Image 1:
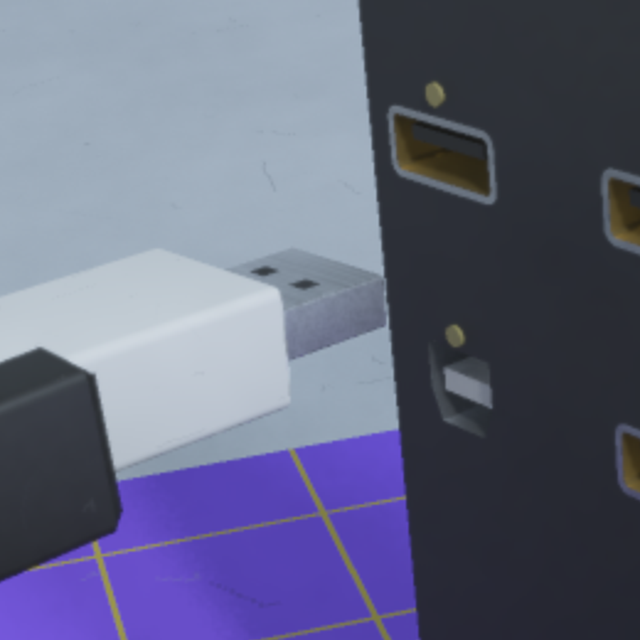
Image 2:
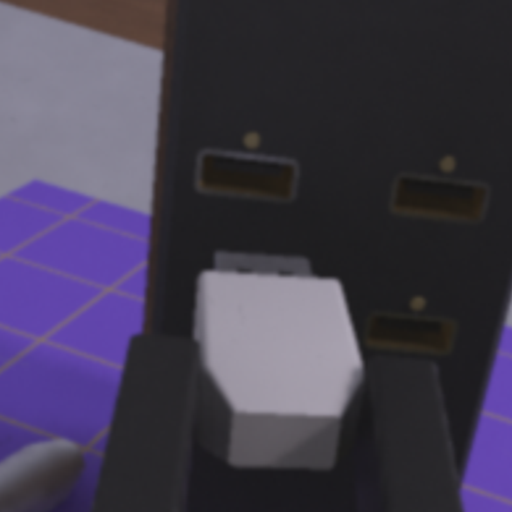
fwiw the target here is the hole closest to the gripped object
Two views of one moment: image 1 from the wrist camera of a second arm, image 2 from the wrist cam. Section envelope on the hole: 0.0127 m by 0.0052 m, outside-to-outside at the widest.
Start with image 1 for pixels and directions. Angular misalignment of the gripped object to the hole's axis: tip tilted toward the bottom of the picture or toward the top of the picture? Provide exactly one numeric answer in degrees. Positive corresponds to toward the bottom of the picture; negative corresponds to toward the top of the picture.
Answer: 1.3
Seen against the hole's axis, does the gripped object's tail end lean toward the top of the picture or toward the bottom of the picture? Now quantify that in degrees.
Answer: 1.3° up
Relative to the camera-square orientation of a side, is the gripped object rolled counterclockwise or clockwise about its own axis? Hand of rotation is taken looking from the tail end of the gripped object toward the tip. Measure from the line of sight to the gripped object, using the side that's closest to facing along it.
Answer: Clockwise
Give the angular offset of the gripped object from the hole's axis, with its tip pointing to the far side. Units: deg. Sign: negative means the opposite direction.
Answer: 3.1
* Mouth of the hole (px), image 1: x=441, y=154
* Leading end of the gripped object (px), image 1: x=340, y=285
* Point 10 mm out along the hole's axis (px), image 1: x=350, y=185
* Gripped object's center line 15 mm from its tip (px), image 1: x=195, y=335
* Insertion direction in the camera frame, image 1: [0.76, -0.32, 0.56]
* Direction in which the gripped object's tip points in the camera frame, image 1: [0.74, -0.30, 0.60]
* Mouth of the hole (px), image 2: x=247, y=176
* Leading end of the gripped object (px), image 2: x=260, y=269
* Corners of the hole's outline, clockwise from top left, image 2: x=202, y=153, x=295, y=164, x=290, y=198, x=199, y=188
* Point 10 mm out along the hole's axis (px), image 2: x=247, y=205
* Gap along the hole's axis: 13.9 mm
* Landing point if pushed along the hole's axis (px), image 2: x=259, y=225
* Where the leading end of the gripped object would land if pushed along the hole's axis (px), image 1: x=466, y=238
